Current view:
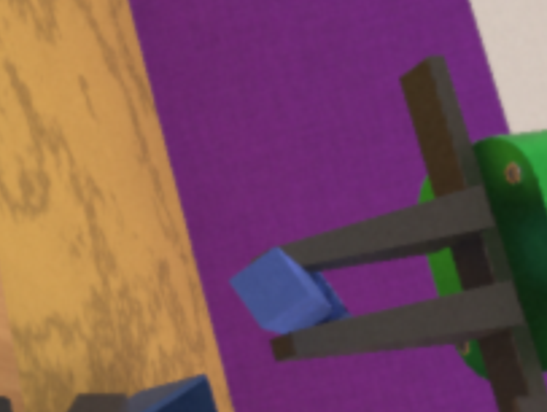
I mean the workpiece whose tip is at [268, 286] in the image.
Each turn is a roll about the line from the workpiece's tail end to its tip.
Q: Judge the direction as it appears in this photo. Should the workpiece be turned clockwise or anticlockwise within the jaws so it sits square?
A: Clockwise
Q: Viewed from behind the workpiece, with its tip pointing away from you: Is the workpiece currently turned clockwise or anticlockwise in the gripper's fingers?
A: Clockwise
